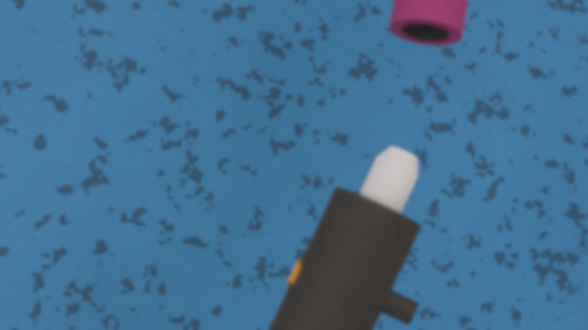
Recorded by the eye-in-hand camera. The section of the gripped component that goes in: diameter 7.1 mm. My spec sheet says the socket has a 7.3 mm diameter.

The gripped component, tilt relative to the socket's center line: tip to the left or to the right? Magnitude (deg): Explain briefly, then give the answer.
Tip at (403,152)
20 mm back along its center line: (349,269)
If it were straight, that would be at (382,279)
The difference has a component of 34.8 px to the left
At about 6.5 px/mm, that's 34.8 / 6.5 = 5.4 mm
Its tail end leans asin(5.4 / 20) = 16° that way, so its tip points to the right
=> 16 degrees right
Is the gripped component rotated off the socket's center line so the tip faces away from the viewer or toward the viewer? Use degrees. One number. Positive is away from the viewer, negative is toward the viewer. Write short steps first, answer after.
If it were straight, the gripped component would be seen about 78° from end-on
It's seen about 80° from end-on
Its tail end leans 80 - 78 = 2° away from the viewer, so its tip points toward the viewer
=> -2
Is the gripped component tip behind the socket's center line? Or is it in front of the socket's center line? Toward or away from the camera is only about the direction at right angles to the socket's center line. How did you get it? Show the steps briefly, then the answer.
Tip at (403,152), socket at (425,32)
Gap along the axis ≈ 18.7 mm
Pushed straight in, it lands at (423,36)
Its miss has a component of 4.1 px away from the viewer
Scale that way ≈ 2.18 px/mm
Offset = 4.1 / 2.18 = 1.9 mm
=> behind
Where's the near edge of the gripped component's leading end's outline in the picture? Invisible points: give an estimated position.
(404,150)
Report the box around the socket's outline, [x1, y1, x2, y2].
[401, 23, 449, 41]
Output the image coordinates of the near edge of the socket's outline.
(426,24)
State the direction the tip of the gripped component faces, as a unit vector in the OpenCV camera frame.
[0.43, -0.91, 0.01]
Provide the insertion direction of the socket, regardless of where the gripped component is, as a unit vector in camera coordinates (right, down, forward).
[0.17, -0.98, 0.07]
